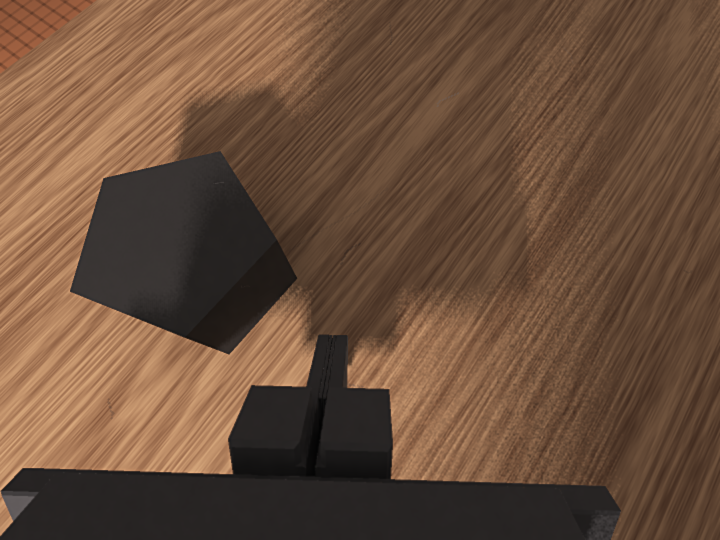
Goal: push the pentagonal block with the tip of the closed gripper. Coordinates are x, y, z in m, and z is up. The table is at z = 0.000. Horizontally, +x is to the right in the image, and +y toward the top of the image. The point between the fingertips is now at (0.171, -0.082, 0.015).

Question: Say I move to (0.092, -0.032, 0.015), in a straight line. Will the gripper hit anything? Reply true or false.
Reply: true
